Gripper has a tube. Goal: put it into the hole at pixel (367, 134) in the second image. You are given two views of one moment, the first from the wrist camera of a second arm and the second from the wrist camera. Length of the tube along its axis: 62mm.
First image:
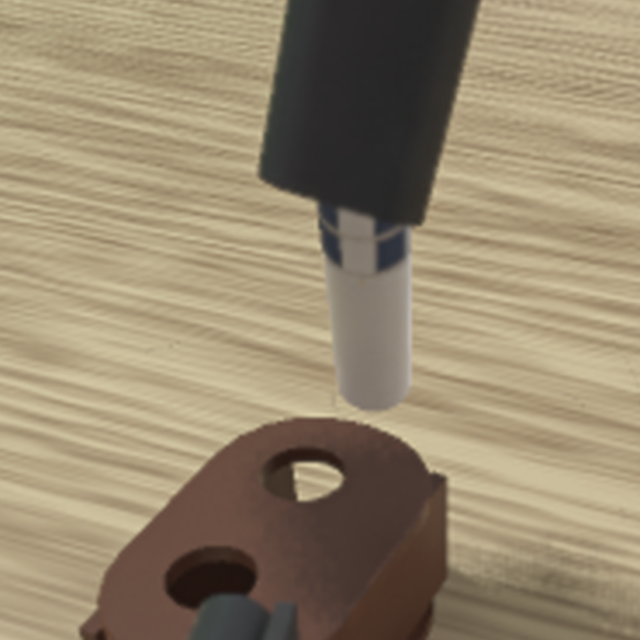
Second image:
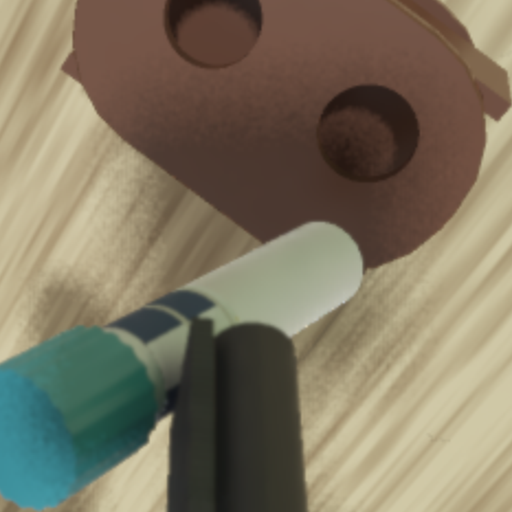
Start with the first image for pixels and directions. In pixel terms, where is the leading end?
[374, 383]
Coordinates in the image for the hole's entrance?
[302, 473]
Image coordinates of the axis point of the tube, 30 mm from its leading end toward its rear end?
[366, 248]
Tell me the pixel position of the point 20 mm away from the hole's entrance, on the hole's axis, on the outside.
[288, 369]
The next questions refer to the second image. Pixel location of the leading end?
[326, 262]
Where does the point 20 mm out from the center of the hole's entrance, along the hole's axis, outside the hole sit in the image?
[355, 173]
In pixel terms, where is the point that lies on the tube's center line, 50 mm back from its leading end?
[93, 396]
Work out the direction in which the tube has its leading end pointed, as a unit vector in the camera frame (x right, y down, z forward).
[0.61, -0.30, 0.73]
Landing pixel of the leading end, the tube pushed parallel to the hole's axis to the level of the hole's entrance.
[339, 219]
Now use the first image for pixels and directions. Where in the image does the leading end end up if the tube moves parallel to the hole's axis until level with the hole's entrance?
[380, 476]
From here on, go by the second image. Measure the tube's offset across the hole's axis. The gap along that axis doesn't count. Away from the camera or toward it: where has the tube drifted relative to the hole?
Away from it
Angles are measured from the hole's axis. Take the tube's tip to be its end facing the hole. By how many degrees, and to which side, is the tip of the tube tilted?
21° to the right
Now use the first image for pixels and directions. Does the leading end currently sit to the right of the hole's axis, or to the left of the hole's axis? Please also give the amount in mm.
right, 13 mm
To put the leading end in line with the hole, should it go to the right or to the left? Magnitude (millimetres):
left, 13 mm
